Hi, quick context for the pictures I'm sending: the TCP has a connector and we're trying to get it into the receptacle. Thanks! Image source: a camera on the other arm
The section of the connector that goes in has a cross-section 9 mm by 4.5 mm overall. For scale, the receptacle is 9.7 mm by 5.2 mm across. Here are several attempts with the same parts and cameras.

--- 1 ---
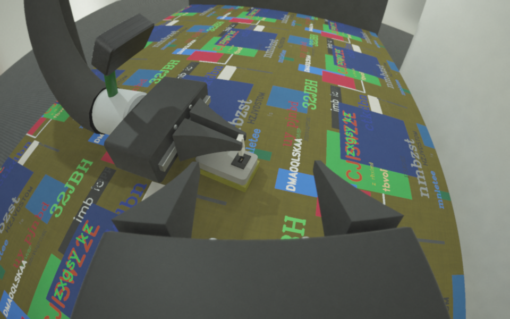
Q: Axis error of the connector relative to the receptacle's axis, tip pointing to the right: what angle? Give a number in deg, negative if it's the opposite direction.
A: 7
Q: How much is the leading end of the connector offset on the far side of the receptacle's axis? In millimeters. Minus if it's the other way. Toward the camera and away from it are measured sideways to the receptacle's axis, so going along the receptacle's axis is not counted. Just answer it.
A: -5.3
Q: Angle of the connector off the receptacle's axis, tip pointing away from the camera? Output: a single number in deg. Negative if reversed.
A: 0
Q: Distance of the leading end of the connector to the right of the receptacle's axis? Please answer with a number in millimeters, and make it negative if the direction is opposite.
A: 0.9
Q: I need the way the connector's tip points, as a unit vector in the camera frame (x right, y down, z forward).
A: [0.06, 0.63, 0.78]
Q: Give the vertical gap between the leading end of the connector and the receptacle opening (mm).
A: 18.1 mm

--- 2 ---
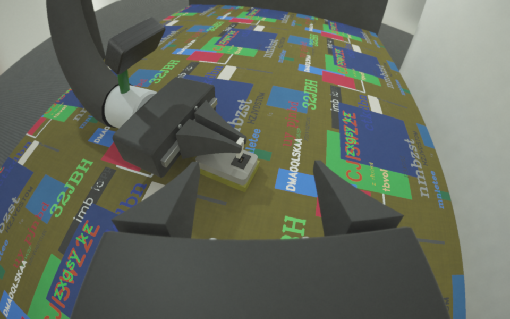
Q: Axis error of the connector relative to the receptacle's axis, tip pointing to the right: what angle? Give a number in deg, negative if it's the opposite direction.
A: -2
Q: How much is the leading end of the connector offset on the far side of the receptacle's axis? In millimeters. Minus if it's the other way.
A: -1.6
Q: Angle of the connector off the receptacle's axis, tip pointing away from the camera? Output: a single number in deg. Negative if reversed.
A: -3
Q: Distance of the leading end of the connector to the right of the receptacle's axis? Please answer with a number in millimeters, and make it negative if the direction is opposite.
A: -2.0
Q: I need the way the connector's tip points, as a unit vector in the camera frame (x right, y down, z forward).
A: [-0.09, 0.67, 0.74]
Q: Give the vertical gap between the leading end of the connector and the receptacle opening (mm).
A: 8.7 mm

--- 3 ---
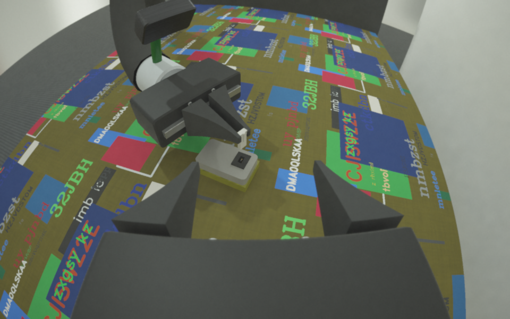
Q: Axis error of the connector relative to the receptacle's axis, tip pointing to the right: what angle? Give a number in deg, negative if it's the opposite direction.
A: 1
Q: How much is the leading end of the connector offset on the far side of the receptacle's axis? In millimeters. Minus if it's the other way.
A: 1.2
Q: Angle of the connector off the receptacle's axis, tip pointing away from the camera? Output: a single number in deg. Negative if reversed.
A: 2
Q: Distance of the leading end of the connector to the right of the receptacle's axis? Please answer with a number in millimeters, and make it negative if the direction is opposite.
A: 0.7
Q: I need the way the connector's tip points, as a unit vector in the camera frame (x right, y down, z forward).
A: [-0.04, 0.61, 0.79]
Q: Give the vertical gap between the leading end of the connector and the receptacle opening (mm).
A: 21.4 mm

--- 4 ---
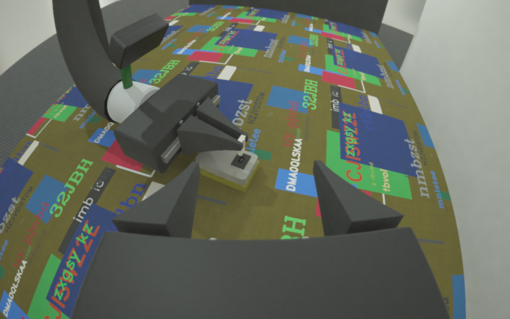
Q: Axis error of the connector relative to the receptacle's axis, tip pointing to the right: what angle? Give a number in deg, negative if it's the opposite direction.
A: 0
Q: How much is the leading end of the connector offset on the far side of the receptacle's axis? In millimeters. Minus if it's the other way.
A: 0.0
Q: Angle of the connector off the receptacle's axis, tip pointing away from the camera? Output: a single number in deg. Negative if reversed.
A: 0
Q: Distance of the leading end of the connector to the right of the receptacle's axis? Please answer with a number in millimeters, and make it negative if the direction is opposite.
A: 0.0
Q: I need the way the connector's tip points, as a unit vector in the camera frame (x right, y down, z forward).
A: [-0.06, 0.63, 0.77]
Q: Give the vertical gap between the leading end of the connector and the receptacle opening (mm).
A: 12.0 mm

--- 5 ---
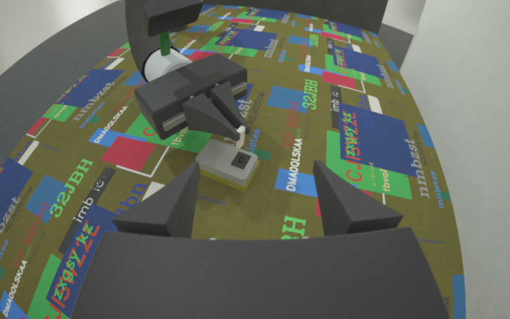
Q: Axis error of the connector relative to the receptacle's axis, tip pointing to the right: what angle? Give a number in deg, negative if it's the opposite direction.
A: -3
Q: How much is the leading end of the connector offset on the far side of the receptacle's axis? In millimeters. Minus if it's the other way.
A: -3.9
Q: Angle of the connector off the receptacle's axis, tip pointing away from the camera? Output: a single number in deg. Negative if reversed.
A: -3
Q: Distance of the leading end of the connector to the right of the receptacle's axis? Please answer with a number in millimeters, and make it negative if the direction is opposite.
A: -1.7
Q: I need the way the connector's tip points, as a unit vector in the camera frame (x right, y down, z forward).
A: [-0.10, 0.67, 0.74]
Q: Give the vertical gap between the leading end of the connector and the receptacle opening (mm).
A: 28.0 mm

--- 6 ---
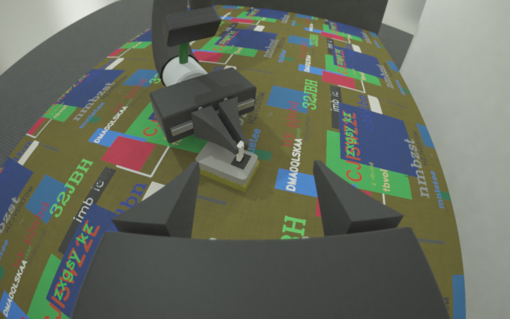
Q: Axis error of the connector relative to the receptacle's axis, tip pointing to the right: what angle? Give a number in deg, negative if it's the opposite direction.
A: -1
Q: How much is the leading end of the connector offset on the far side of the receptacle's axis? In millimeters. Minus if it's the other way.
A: -1.0
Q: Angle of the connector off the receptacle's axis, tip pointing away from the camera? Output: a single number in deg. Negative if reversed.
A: -2
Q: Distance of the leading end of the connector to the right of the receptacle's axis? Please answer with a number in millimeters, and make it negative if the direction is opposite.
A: -1.5
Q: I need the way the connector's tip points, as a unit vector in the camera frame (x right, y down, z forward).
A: [-0.08, 0.66, 0.74]
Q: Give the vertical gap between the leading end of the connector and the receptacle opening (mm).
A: 2.9 mm

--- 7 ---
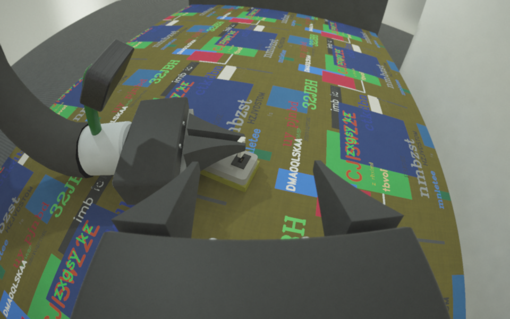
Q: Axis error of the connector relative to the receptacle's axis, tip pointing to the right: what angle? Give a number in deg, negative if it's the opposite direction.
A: -1
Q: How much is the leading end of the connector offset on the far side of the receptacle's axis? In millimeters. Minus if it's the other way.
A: 2.9
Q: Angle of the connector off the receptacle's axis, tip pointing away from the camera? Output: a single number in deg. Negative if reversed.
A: -7
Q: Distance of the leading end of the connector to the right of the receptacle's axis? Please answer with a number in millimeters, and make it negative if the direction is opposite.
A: -0.4
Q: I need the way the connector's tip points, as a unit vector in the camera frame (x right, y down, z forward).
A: [-0.08, 0.73, 0.68]
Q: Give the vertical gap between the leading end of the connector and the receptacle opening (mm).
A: 4.6 mm

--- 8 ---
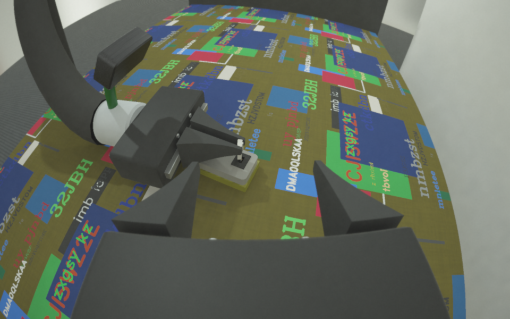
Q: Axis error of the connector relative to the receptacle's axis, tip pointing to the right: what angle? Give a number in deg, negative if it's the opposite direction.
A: 0
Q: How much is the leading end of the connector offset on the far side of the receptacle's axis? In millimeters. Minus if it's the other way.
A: 0.9
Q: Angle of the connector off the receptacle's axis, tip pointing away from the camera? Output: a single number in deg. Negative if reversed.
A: 0
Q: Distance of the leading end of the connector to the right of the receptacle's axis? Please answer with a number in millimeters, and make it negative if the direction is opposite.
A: -1.7
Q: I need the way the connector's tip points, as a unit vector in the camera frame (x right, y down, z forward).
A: [-0.06, 0.63, 0.77]
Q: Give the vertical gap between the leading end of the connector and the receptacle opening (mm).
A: 4.2 mm
